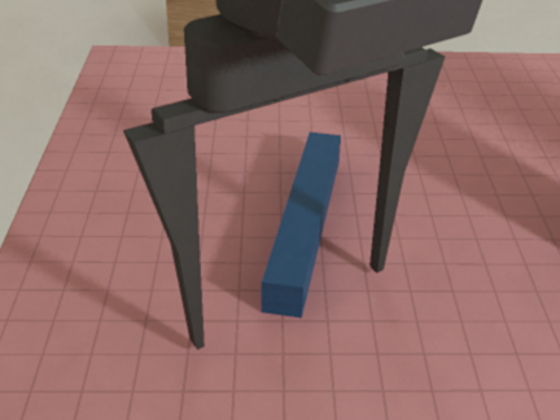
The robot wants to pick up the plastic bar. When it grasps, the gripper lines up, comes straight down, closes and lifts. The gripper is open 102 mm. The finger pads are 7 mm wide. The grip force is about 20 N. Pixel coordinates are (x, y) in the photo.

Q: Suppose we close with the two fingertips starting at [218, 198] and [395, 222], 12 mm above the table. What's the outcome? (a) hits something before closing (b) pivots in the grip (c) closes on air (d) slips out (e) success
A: e
